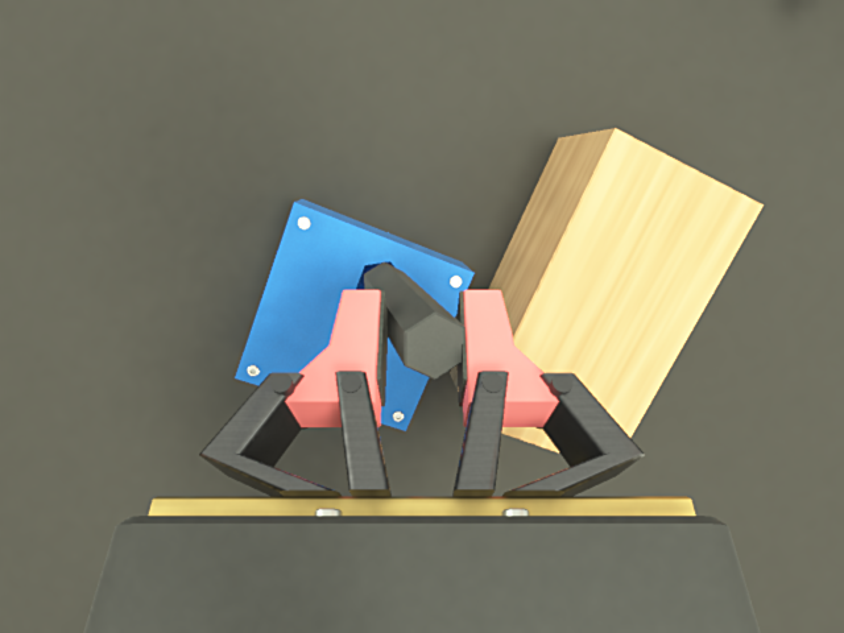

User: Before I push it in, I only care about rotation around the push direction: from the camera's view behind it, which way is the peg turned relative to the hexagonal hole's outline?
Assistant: Counterclockwise
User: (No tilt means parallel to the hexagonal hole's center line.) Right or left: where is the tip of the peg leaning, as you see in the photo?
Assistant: left
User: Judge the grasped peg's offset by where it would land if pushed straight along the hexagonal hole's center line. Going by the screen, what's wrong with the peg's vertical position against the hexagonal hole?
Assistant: It's high
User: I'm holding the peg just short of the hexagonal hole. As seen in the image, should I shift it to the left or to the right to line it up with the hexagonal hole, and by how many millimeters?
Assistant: To the left, 0.9 mm
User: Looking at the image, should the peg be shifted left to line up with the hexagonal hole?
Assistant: Yes
